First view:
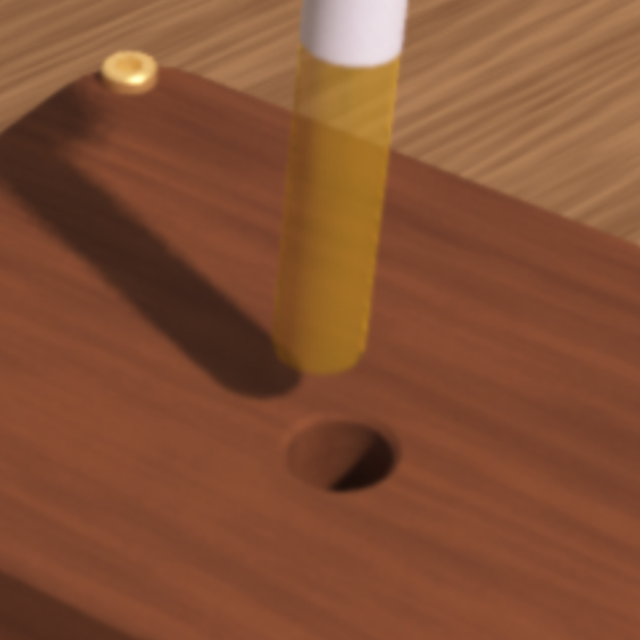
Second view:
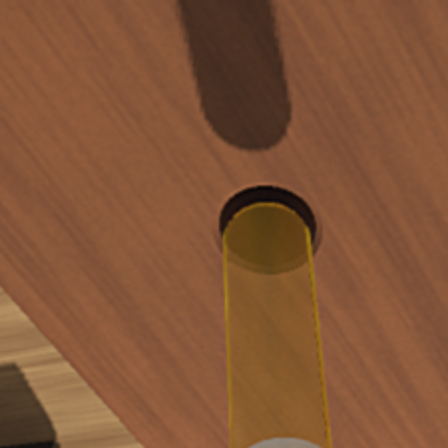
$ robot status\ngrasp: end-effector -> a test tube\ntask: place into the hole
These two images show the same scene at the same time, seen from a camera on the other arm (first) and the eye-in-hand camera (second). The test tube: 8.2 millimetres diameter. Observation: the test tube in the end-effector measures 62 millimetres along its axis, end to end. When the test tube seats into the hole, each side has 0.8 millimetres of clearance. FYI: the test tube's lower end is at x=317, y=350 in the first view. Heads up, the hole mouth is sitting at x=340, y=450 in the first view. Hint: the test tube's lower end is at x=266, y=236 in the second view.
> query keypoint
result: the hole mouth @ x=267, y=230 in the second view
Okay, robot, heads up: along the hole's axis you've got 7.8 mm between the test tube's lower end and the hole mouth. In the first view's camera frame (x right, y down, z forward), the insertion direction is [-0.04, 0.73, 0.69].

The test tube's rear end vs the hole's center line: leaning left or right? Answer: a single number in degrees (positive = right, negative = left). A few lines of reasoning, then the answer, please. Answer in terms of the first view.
Tip at x=317, y=350
30 mm back along its center line: x=349, y=52
If it were straight, that would be at x=322, y=61
The difference has a component of 26.2 px right
At about 12.4 px/mm, that's 26.2 / 12.4 = 2.1 mm
Its rear end leans asin(2.1 / 30) = 4° that way, so its tip points left
Final answer: 4

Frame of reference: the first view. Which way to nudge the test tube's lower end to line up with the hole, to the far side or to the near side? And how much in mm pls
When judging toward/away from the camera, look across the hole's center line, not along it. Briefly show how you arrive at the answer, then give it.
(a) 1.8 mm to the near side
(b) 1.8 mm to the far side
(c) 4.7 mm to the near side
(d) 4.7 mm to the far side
The first view: tip at x=317, y=350, hole at x=340, y=450
The second view: tip at x=266, y=236, hole at x=267, y=230
Let g be the gap along the axis, d the offset away from the first view's camera, and s the offset to the right in the first view
s ≈ -2.2 mm
In the first view it looks 8.9 mm out along the axis: 0.74 g + 0.67 d = 8.9
In the second view it looks 0.5 mm out along the axis: 0.6 g - 0.73 d + 0.33 s = 0.5
Solving: g = 7.8 mm, d = 4.7 mm
Final answer: c

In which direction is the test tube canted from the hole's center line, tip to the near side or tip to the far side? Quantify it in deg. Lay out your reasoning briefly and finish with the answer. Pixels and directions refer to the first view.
If it were straight, the test tube would be seen about 51° from end-on
It's seen about 54° from end-on
Its rear end leans 54 - 51 = 3° to the far side, so its tip points to the near side
Final answer: 3 degrees to the near side

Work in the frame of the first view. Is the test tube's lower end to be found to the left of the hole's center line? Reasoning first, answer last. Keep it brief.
Tip at x=317, y=350, hole at x=340, y=450
Gap along the axis ≈ 7.8 mm
Pushed straight in, it lands at x=316, y=415
Its miss has a component of 24.4 px left
Scale that way ≈ 11.01 px/mm
Offset = 24.4 / 11.01 = 2.2 mm
Final answer: yes

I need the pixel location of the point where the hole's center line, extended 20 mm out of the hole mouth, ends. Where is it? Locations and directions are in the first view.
x=345, y=273

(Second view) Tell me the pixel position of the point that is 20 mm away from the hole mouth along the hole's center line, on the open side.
x=257, y=366

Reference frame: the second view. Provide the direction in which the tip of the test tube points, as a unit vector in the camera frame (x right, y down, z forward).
[-0.09, -0.76, 0.65]

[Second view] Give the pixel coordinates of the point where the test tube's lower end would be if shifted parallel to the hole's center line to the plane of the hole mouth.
x=269, y=186
